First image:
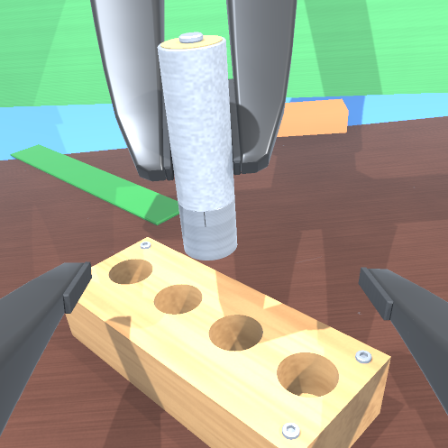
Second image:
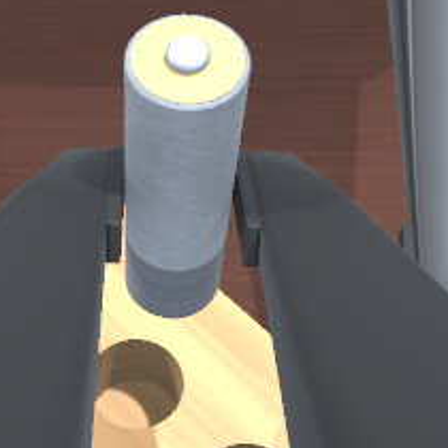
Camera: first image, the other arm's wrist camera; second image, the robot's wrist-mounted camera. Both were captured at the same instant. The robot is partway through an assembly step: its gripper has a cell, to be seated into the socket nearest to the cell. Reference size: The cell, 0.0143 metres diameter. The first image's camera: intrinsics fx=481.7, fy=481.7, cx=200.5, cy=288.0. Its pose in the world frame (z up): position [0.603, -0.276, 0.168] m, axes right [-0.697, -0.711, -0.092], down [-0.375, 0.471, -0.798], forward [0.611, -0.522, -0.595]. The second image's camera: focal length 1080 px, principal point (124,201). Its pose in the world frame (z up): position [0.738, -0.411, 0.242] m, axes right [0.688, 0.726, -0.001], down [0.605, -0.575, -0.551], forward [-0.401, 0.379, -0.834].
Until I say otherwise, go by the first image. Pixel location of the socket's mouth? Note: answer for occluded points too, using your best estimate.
(235,332)
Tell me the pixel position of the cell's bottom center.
(210,246)
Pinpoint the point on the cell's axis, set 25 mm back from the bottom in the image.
(202,157)
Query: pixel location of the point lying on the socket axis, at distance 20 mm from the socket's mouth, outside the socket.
(232,280)
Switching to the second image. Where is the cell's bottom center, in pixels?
(172,277)
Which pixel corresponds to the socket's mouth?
(135,382)
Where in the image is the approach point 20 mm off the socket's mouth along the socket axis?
(136,331)
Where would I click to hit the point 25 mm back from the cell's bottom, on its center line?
(178,184)
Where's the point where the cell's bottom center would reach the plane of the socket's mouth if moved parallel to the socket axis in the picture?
(165,370)
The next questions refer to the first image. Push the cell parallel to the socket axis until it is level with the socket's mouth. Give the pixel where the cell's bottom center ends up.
(219,338)
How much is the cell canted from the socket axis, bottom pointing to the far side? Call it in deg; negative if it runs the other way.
0
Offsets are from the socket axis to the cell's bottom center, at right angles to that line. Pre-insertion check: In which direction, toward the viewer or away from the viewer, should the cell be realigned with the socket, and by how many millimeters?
Away from the viewer, 2.4 mm
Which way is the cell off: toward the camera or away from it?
Toward the camera, 2.4 mm.
